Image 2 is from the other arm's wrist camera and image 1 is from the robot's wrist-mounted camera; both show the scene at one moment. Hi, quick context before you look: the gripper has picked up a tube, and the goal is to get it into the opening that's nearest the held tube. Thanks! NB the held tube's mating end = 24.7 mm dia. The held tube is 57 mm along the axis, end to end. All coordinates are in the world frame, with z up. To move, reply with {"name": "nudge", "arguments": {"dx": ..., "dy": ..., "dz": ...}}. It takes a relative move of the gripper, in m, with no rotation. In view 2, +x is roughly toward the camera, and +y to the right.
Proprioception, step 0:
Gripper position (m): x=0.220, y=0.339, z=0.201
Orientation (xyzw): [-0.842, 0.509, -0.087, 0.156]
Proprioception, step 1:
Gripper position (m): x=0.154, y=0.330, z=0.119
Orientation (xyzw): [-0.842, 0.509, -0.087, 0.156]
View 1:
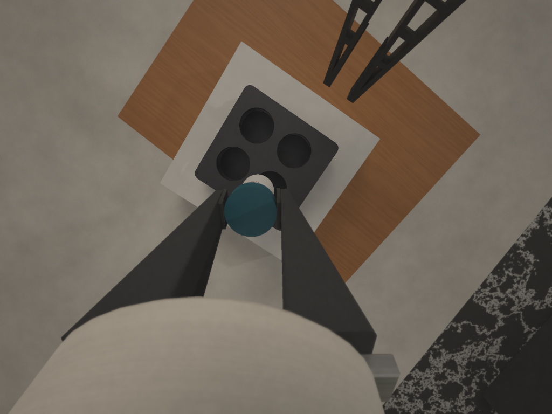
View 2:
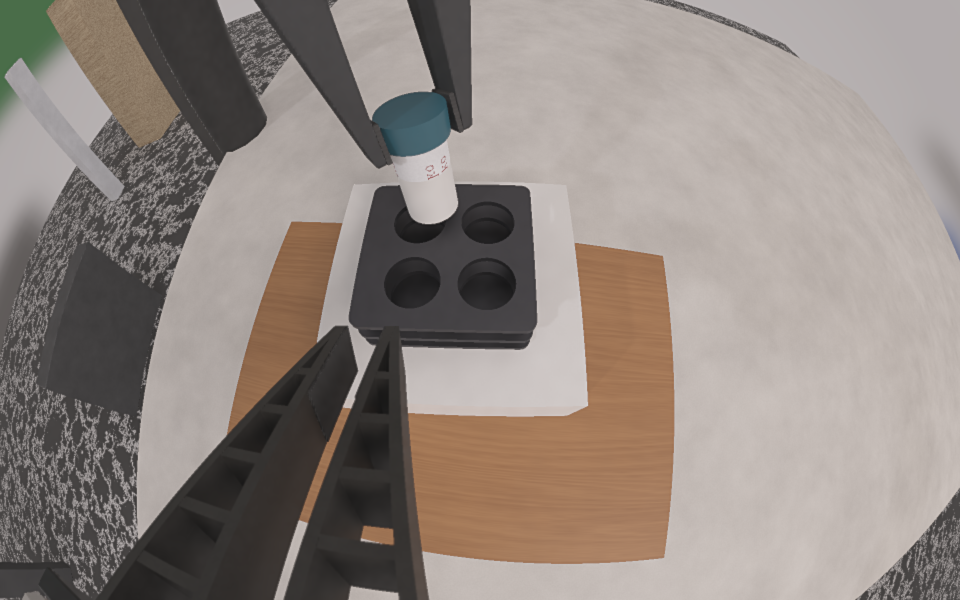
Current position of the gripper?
x=0.154, y=0.330, z=0.119

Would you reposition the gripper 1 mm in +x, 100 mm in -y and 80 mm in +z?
{"name": "nudge", "arguments": {"dx": 0.001, "dy": -0.100, "dz": 0.080}}

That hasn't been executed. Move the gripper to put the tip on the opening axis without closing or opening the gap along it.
{"name": "nudge", "arguments": {"dx": 0.005, "dy": -0.007, "dz": 0.000}}
